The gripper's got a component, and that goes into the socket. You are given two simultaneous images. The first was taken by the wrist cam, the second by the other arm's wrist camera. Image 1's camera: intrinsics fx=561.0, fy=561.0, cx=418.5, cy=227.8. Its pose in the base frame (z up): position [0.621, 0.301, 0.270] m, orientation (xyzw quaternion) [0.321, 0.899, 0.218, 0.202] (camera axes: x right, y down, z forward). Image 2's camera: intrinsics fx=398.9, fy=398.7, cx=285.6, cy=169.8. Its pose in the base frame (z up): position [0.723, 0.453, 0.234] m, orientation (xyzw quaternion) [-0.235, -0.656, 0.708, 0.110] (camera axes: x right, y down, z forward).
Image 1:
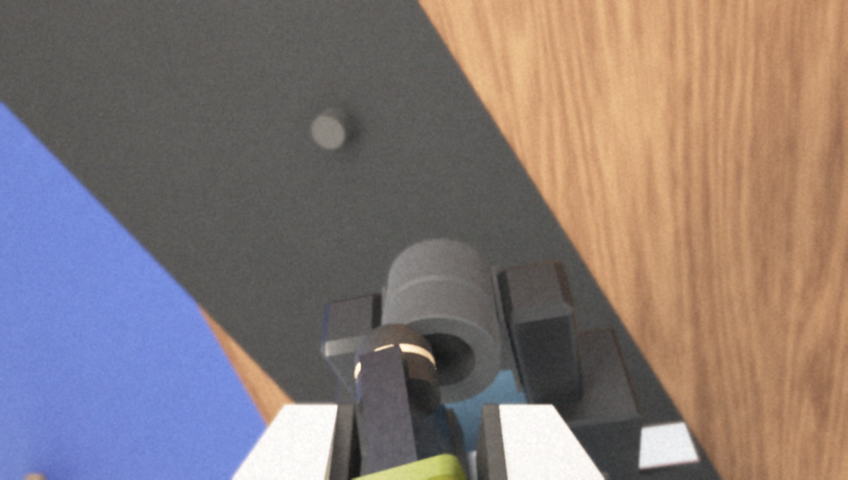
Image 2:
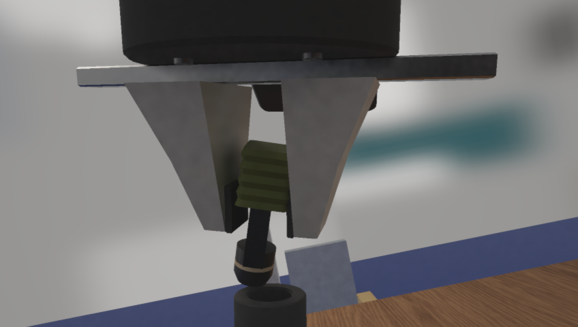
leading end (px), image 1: (391, 342)
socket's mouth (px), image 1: (438, 363)
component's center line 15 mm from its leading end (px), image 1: (403, 426)
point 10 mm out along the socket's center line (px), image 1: (437, 410)
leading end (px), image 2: (252, 279)
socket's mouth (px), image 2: (270, 293)
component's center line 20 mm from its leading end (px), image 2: (260, 218)
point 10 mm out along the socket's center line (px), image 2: (269, 259)
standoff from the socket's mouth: 2 mm
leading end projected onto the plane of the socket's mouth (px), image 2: (252, 285)
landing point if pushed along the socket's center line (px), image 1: (392, 334)
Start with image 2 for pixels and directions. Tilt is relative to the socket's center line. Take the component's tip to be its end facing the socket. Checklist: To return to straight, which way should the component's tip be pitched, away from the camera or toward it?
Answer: The tip should be pitched 10.9° toward the camera.
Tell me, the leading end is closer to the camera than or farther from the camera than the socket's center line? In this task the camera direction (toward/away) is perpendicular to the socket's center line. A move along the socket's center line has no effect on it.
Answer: farther
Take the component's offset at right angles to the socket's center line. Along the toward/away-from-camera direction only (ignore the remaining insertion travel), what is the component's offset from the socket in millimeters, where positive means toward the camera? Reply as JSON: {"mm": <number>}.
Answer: {"mm": -8}
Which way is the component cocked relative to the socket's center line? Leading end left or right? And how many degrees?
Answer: 8.2 deg left
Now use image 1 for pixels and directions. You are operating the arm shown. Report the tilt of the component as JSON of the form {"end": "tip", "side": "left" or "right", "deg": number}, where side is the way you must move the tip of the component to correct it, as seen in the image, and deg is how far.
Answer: {"end": "tip", "side": "right", "deg": 11.6}
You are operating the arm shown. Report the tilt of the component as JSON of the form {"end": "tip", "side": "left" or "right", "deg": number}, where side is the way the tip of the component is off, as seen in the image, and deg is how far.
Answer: {"end": "tip", "side": "left", "deg": 11.6}
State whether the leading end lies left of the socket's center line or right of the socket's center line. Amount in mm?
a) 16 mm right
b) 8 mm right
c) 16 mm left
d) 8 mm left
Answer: d
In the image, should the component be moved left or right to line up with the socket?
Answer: Right
